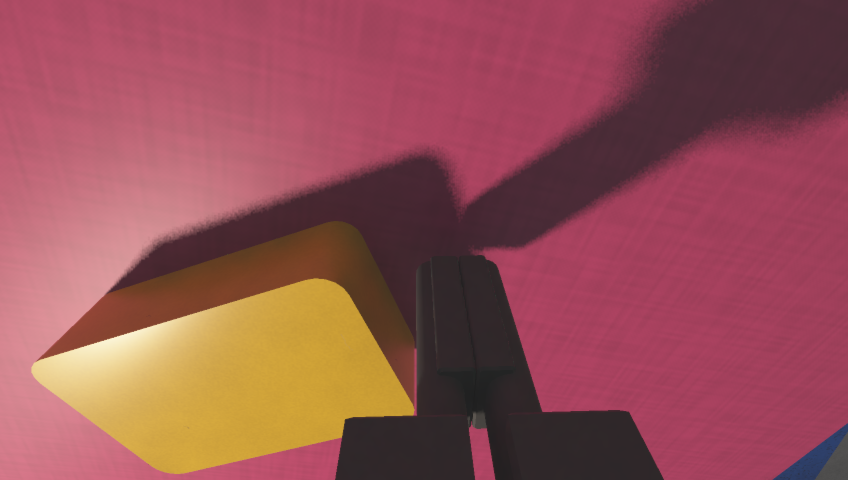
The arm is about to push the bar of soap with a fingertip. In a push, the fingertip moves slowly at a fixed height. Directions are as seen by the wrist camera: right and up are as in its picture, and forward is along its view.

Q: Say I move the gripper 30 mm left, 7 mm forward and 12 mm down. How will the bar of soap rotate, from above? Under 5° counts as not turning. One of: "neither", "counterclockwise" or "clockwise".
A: neither

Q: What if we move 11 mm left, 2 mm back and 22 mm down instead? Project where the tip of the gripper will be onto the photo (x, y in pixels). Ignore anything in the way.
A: (415, 367)

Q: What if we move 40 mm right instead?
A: (600, 283)

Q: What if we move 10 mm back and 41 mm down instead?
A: (460, 451)
